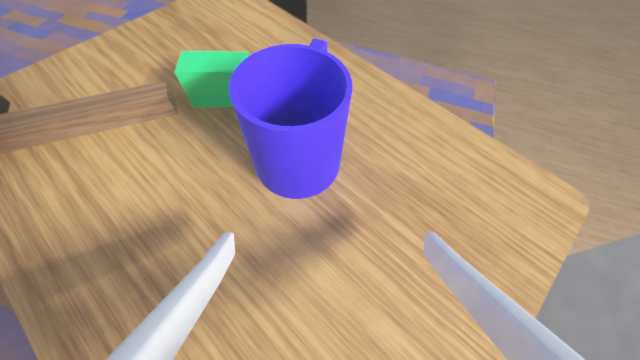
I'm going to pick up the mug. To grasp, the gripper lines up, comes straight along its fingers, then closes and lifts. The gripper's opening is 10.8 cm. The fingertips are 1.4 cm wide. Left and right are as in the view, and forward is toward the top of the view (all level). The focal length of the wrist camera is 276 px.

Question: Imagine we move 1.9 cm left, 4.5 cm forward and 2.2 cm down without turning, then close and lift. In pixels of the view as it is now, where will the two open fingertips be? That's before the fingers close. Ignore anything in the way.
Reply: (224, 189) and (375, 190)

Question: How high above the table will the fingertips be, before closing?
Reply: 2.9 cm

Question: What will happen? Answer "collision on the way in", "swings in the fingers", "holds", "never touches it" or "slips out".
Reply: never touches it

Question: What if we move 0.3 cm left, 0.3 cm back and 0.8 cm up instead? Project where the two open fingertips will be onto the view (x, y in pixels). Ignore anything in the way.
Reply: (223, 244) and (423, 244)

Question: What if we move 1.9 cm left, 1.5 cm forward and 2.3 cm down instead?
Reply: (217, 230) and (379, 230)

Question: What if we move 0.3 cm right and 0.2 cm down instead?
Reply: (239, 245) and (427, 244)

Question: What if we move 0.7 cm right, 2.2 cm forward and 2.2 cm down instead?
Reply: (257, 220) and (416, 221)

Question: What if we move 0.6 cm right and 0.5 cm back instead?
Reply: (243, 252) and (435, 252)

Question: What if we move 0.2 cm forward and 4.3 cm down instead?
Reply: (249, 257) and (402, 257)
